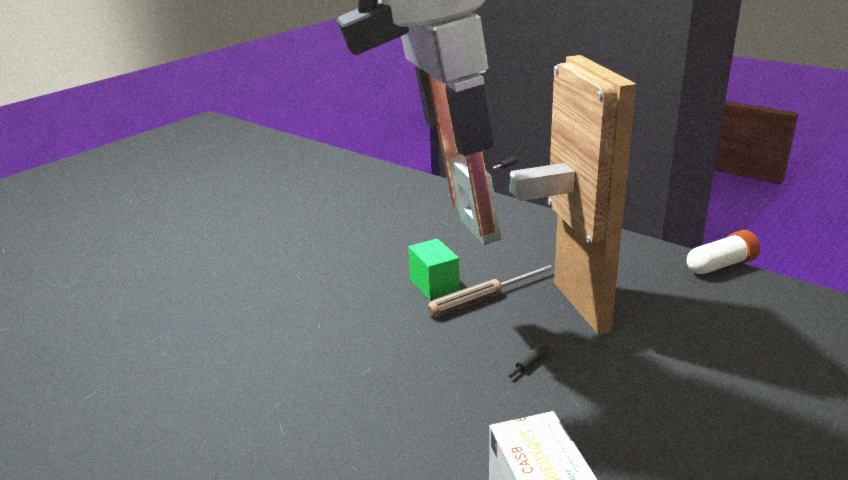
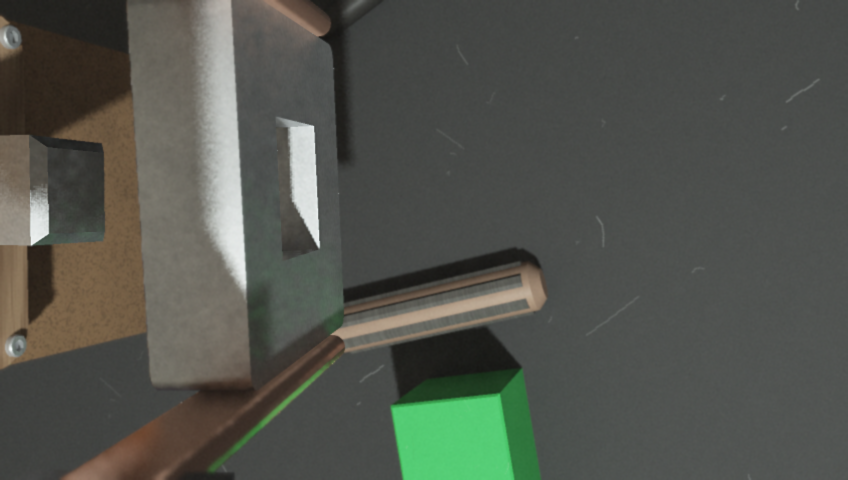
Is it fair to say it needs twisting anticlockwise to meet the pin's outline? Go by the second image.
No
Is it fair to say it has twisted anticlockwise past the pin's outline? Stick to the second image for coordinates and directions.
Yes
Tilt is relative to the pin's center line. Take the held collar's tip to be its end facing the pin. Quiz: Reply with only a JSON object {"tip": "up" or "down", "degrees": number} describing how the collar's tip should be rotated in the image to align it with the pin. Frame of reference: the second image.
{"tip": "up", "degrees": 2}
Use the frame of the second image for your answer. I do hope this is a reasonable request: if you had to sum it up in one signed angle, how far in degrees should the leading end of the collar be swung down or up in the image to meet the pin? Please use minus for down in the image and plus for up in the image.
+2°
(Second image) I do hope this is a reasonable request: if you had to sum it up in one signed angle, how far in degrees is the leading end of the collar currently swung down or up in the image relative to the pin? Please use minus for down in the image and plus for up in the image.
-2°
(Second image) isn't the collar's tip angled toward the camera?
yes
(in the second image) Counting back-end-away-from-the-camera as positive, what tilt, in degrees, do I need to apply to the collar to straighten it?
-9 degrees
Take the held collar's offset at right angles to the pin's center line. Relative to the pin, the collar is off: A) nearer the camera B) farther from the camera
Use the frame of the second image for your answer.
B
